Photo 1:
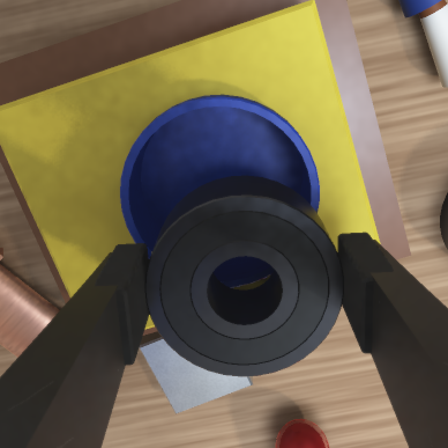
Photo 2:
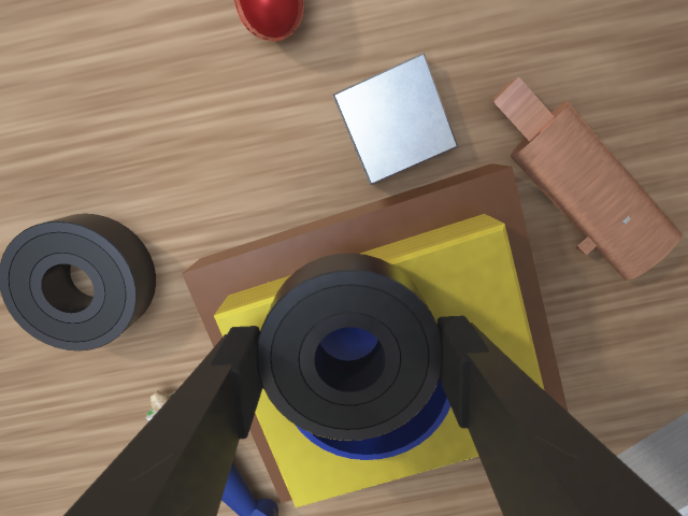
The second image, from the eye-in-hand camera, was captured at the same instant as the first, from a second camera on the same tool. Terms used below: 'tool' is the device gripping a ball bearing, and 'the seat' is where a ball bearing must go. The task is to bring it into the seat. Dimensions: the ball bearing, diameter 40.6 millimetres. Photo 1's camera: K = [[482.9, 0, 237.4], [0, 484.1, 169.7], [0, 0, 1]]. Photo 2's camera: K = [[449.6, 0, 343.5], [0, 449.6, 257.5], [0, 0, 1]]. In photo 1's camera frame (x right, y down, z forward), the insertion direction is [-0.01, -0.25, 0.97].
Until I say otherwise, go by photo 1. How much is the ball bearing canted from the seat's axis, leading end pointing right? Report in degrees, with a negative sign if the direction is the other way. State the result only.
0.0
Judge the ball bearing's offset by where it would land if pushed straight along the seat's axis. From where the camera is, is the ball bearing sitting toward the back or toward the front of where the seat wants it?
back
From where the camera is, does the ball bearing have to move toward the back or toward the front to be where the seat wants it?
front
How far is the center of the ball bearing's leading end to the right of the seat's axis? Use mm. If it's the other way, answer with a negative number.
5
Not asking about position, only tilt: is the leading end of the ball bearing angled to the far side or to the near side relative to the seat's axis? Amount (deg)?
0.0 degrees
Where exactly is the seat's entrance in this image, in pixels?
(220, 197)
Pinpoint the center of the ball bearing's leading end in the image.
(243, 259)
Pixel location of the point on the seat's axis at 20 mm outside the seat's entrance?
(217, 230)
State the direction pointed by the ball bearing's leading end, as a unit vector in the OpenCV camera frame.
[-0.01, -0.25, 0.97]
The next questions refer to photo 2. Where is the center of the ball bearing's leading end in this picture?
(348, 332)
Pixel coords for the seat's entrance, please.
(368, 386)
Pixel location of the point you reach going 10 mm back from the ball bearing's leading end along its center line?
(349, 350)
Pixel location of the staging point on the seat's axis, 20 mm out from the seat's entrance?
(374, 435)
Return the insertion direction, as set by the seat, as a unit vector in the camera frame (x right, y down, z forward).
[-0.01, -0.25, 0.97]
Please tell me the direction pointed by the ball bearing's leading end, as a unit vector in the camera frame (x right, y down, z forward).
[-0.01, -0.25, 0.97]
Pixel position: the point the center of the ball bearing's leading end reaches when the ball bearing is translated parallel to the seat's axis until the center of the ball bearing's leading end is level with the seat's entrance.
(348, 332)
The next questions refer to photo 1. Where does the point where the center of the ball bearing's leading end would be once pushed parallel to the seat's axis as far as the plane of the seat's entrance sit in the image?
(243, 259)
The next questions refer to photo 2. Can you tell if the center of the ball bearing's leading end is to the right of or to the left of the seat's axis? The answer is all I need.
left
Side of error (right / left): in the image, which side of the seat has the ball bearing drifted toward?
Left
